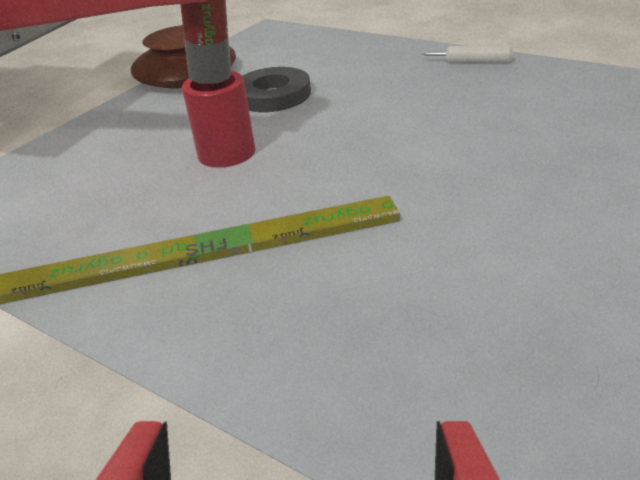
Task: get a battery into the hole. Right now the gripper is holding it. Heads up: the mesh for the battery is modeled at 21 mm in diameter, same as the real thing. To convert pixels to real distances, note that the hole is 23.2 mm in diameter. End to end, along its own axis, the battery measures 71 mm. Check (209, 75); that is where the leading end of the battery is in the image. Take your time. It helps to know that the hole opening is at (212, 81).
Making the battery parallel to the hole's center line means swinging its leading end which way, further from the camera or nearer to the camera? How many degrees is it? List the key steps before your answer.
If it were straight, the battery would be seen about 69° from end-on
It's seen about 65° from end-on
Its top leans 69 - 65 = 4° nearer to the camera, so its leading end points further from the camera
So: 4 deg nearer
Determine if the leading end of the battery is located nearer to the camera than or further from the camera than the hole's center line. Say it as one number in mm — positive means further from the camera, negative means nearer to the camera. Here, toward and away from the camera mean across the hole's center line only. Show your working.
Leading end at (209, 75), hole at (212, 81)
Gap along the axis ≈ 4.8 mm
Pushed straight in, it lands at (211, 84)
Its miss has a component of 1.9 px nearer to the camera
Scale that way ≈ 0.76 px/mm
Offset = 1.9 / 0.76 = 2.5 mm
So: -2.5
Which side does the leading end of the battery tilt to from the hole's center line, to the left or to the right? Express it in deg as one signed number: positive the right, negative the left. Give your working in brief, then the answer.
Leading end at (209, 75)
30 mm back along its center line: (204, 15)
If it were straight, that would be at (197, 14)
The difference has a component of 6.1 px to the right
At about 2.14 px/mm, that's 6.1 / 2.14 = 2.9 mm
Its top leans asin(2.9 / 30) = 6° that way, so its leading end points to the left
So: -6
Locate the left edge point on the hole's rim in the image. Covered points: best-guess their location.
(189, 85)
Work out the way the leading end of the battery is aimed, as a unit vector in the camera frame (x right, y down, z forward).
[-0.02, 0.77, 0.63]
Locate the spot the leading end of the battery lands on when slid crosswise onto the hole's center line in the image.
(210, 72)
